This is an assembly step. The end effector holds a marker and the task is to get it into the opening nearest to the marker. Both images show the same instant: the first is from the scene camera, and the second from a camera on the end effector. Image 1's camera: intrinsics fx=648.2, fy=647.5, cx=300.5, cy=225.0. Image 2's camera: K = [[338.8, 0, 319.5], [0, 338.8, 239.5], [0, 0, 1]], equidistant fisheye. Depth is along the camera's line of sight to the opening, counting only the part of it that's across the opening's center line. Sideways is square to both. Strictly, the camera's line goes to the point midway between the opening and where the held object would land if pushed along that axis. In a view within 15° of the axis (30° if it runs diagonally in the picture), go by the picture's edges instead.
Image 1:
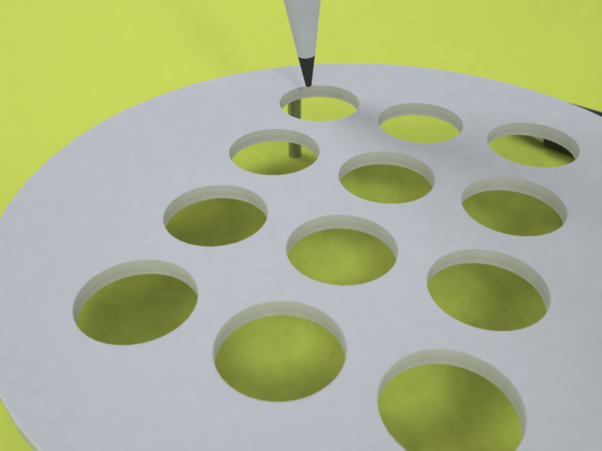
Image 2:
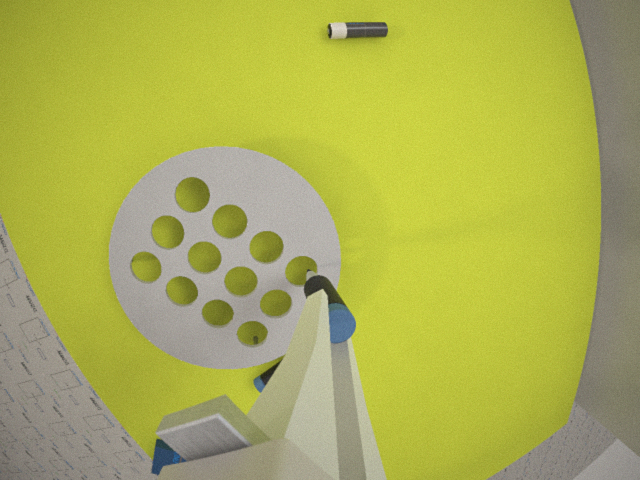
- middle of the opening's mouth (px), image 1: (319,102)
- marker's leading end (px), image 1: (308,85)
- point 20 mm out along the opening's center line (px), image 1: (320,44)
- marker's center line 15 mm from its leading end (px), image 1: (305,43)
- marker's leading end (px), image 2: (308,270)
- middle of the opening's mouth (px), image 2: (301,271)
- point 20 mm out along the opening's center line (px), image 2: (306,281)
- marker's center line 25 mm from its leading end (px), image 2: (313,279)
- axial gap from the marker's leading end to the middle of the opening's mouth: 4.4 mm
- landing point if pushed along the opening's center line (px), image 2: (307,268)
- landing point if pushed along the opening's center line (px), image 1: (308,97)
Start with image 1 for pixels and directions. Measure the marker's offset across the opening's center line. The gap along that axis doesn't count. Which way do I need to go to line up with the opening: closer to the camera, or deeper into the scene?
Closer to the camera.
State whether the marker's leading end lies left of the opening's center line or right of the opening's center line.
left
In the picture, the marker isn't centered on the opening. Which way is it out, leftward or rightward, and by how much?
Leftward, 3.7 mm
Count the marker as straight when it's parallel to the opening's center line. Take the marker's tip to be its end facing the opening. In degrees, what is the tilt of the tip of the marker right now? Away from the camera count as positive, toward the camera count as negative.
+4°
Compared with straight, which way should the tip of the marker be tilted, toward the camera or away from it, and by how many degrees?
Toward the camera, 4°
